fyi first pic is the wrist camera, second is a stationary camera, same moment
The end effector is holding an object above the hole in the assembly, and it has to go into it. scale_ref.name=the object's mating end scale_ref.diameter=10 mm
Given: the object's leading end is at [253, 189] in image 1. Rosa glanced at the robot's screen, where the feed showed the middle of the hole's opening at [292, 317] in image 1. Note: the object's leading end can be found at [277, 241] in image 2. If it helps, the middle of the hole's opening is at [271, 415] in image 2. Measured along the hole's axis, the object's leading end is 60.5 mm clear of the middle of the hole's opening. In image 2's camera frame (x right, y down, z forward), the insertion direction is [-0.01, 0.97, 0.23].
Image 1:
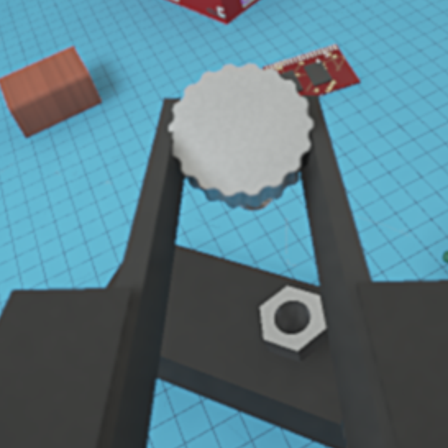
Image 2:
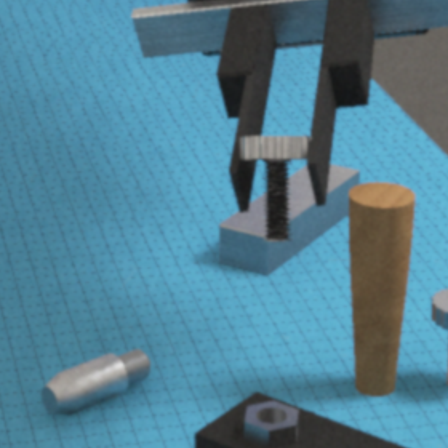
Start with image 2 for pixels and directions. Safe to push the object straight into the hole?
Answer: No. Tilt the object's back end 23 degrees toward the viewer, pivoting on its bottom. Shift the object 0.07 cm to the left and 0.38 cm toward the viewer. Then slide it straight in.

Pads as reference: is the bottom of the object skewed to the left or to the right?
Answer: Left
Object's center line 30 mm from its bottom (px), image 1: [242, 135]
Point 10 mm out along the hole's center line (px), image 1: [287, 298]
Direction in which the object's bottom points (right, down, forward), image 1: [0.06, 0.44, 0.90]
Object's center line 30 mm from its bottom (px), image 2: [276, 149]
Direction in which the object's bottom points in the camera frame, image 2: [0.01, 0.99, -0.17]
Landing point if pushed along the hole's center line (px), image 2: [274, 409]
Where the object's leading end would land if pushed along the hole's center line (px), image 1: [292, 330]
